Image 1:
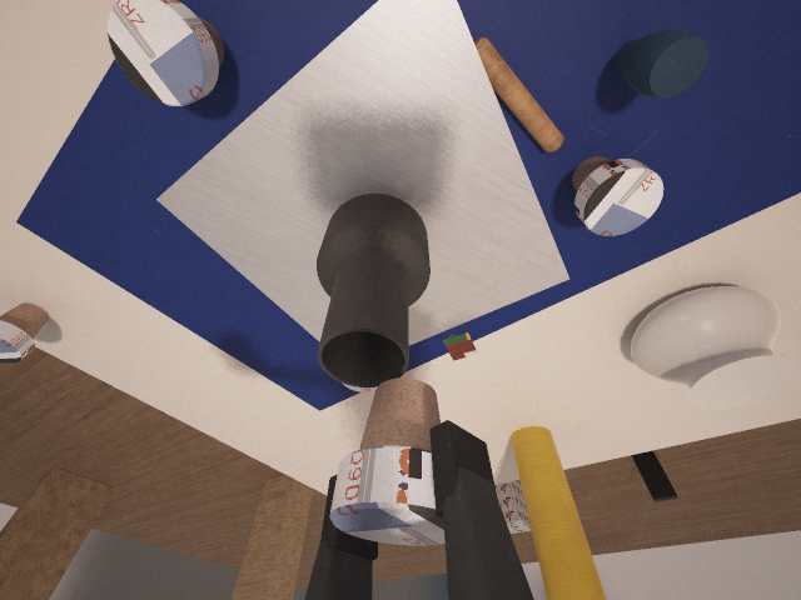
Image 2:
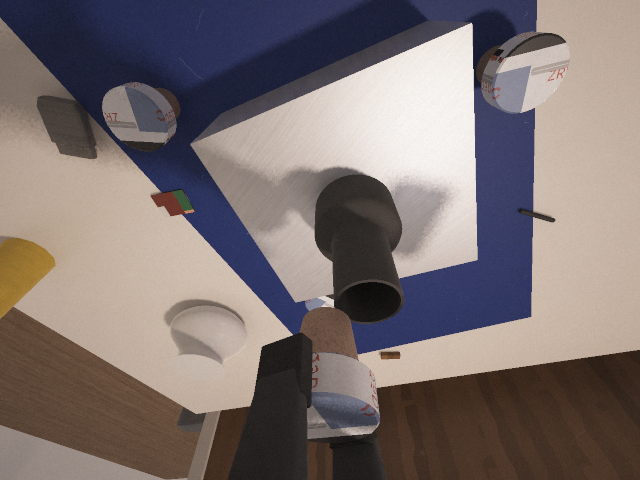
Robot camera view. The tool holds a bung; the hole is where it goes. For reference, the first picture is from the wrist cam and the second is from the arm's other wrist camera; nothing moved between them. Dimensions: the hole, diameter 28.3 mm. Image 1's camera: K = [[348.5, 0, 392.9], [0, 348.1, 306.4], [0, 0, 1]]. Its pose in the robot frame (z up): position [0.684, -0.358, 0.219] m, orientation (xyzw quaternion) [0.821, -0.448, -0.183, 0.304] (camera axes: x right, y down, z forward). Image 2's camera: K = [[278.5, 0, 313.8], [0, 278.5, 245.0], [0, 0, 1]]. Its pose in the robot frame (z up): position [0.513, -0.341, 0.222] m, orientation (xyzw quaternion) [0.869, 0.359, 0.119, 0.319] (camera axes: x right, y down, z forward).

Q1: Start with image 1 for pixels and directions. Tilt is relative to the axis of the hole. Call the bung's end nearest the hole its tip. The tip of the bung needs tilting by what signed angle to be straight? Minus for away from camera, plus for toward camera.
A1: -3°

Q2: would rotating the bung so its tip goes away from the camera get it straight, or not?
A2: yes

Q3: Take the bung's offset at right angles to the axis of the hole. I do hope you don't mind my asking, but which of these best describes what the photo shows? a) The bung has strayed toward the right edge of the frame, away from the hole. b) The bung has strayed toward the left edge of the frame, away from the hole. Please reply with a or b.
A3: a

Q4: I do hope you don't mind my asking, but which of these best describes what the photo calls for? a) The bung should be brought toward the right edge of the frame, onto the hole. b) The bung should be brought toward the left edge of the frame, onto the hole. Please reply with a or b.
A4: b

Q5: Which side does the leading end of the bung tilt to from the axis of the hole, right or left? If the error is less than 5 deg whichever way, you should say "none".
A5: none

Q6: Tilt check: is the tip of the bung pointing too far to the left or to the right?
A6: right

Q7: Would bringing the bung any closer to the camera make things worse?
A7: No

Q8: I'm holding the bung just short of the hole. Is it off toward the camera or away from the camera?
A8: It's off away from the camera.
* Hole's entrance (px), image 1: (363, 360)
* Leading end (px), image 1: (405, 395)
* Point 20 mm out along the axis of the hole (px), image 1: (357, 412)
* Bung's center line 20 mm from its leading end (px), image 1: (402, 449)
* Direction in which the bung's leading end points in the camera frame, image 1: [0.08, -0.70, 0.71]
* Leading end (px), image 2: (326, 323)
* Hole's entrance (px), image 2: (368, 303)
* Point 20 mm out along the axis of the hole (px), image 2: (375, 344)
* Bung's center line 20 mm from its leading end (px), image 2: (325, 362)
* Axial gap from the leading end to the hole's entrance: 2.9 mm
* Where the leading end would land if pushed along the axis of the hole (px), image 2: (326, 317)
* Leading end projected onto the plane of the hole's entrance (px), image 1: (405, 388)
